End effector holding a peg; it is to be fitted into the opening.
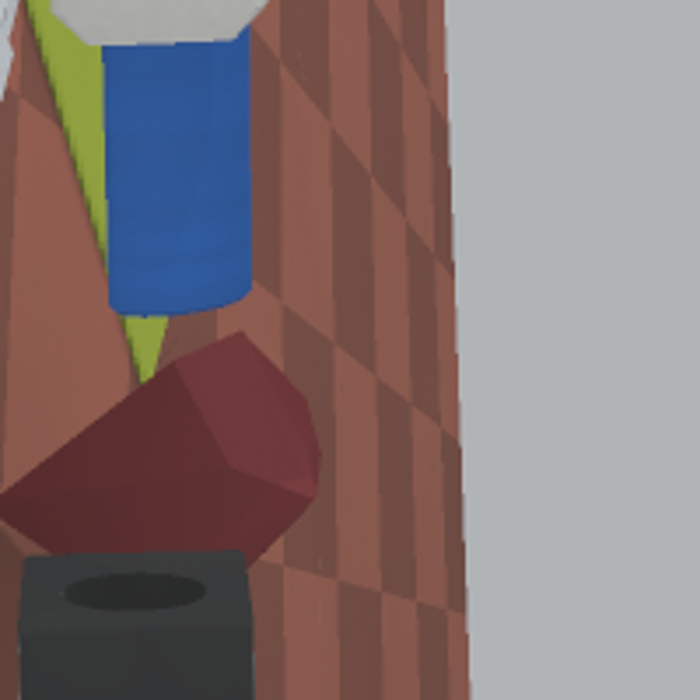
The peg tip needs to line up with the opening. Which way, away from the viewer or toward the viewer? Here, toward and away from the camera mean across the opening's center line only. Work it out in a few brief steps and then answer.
Leading end at [181, 304], opening at [135, 591]
Gap along the axis ≈ 19.8 mm
Pushed straight in, it lands at [186, 612]
Its miss has a component of 21.6 px toward the viewer
Scale that way ≈ 8.85 px/mm
Offset = 21.6 / 8.85 = 2.4 mm
Answer: Away

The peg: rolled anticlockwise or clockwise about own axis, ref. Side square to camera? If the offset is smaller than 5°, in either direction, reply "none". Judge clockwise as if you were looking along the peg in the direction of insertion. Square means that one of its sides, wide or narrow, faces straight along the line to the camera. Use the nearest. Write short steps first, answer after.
Across its leading end, its midline runs from [118, 313] to [242, 295]
Square to the camera, that would run from [115, 304] to [246, 303]
So it's rolled about 19° anticlockwise
Answer: Anticlockwise

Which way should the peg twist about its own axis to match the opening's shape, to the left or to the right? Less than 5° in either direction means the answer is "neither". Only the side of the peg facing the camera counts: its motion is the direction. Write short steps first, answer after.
Across its leading end, its midline runs from [118, 313] to [242, 295]
Matched to the opening, that would run from [115, 305] to [246, 302]
So it's rolled about 18° to the right
Answer: Left

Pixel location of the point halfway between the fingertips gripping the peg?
[159, 22]

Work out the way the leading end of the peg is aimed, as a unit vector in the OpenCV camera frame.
[0.02, 0.98, 0.21]

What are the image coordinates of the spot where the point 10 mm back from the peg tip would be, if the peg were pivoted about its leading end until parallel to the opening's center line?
[178, 139]

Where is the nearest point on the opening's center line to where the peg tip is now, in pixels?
[128, 288]

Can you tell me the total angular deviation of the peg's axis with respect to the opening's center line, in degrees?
0°
